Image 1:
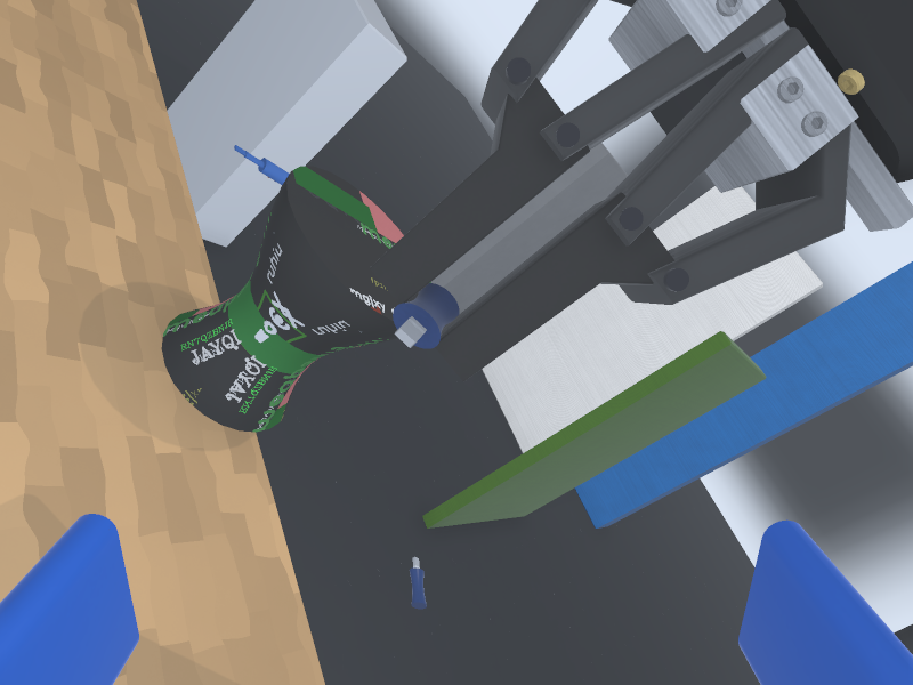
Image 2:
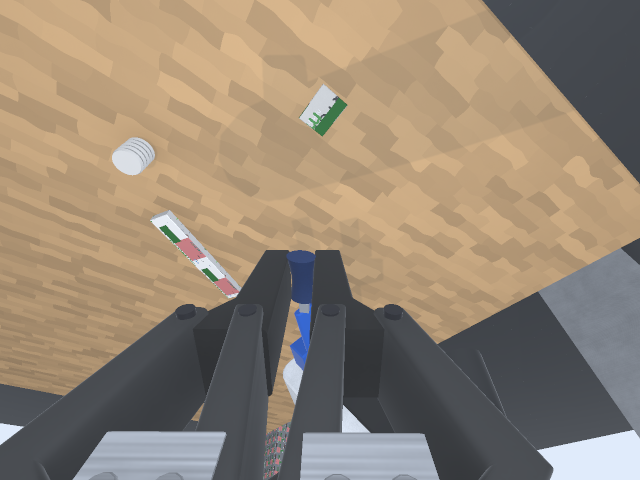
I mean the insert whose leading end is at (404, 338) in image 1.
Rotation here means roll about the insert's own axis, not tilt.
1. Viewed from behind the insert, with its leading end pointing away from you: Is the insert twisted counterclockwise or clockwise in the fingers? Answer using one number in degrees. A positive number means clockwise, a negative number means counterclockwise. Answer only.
+8
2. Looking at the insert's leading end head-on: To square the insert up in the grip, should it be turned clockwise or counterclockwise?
Clockwise
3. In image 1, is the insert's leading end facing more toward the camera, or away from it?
Toward
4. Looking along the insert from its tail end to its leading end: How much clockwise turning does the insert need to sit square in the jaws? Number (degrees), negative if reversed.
-8
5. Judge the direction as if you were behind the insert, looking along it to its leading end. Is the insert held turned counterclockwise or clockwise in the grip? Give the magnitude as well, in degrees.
8° clockwise
